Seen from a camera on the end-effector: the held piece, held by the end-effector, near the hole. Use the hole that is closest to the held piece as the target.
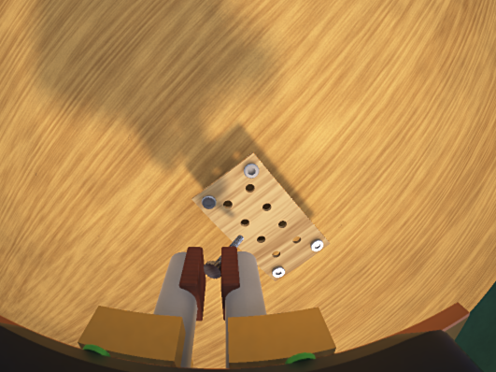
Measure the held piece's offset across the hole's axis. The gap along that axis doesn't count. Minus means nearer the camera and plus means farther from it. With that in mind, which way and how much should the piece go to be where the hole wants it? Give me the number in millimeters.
-1.9 mm

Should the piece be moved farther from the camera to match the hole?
No

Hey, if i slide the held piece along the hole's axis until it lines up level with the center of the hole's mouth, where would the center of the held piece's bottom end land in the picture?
[239, 227]

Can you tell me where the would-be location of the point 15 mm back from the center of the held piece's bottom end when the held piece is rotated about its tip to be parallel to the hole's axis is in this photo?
[242, 257]

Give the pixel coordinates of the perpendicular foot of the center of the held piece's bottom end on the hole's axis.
[246, 233]

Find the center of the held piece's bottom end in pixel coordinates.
[240, 237]

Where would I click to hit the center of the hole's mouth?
[245, 222]

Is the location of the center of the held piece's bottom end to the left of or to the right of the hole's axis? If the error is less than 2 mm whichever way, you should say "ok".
Left
